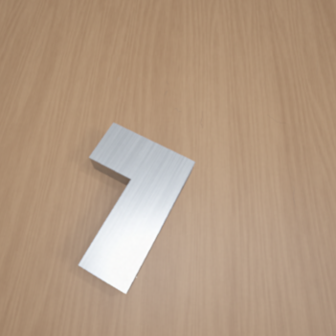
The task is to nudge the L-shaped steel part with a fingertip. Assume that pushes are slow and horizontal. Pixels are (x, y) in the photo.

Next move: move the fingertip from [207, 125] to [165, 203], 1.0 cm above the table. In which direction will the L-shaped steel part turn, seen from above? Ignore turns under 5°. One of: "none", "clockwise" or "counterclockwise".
clockwise

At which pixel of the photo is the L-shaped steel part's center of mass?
[136, 197]

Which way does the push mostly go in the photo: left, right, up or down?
down
